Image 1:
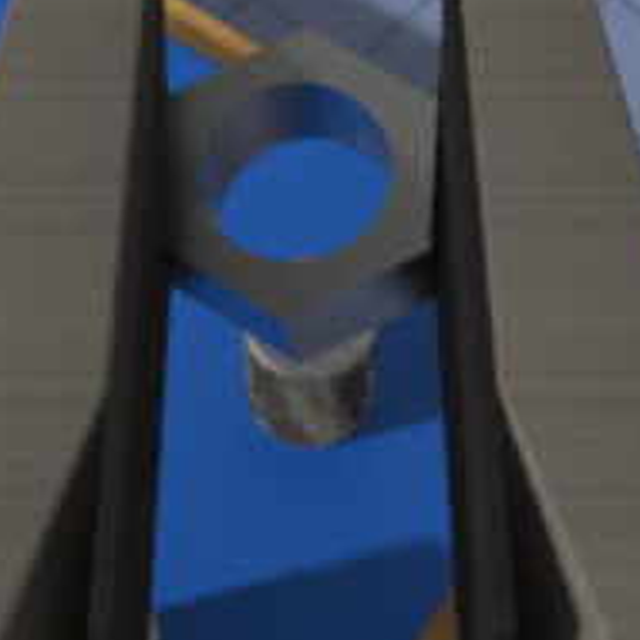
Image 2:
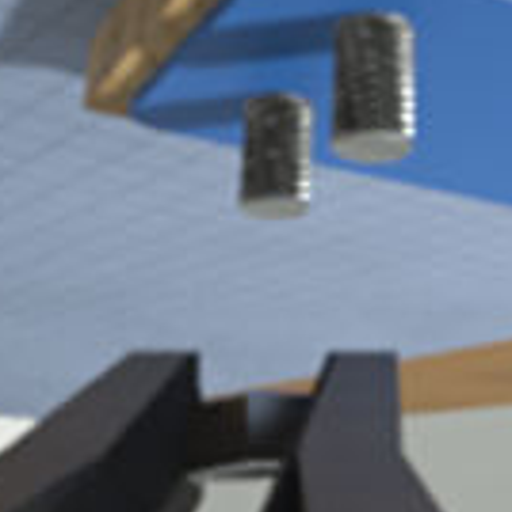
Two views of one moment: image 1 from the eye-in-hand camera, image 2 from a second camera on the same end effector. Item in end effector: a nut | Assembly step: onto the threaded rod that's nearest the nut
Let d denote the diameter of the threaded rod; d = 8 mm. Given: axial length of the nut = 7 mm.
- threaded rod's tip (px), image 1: x=310, y=316
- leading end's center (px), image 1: x=311, y=222
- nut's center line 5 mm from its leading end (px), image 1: x=299, y=184
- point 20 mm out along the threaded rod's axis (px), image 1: x=311, y=174
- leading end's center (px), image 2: x=255, y=404
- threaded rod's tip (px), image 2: x=273, y=210
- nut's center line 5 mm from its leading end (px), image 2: x=257, y=454
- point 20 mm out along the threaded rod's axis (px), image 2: x=261, y=391
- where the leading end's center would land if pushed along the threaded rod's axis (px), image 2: x=268, y=201
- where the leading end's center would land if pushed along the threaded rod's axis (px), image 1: x=310, y=372
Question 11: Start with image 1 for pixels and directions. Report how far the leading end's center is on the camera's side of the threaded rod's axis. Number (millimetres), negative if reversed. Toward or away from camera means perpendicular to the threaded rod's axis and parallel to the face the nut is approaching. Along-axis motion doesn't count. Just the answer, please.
+3.4
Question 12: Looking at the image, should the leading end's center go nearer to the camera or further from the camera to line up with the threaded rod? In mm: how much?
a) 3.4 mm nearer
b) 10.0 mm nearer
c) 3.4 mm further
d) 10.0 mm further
c
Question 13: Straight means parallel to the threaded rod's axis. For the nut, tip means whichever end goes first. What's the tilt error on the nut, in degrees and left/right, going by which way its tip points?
6° right
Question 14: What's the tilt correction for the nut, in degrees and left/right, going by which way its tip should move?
6° left
